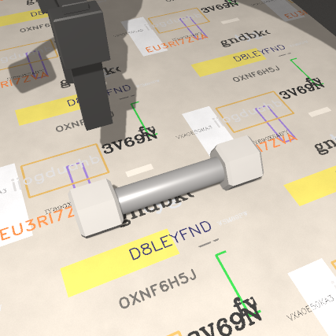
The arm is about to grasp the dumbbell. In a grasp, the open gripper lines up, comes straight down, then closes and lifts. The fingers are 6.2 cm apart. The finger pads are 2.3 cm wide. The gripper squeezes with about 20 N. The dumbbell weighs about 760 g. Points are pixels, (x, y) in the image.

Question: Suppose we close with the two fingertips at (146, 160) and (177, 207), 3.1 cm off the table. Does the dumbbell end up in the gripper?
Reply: No.
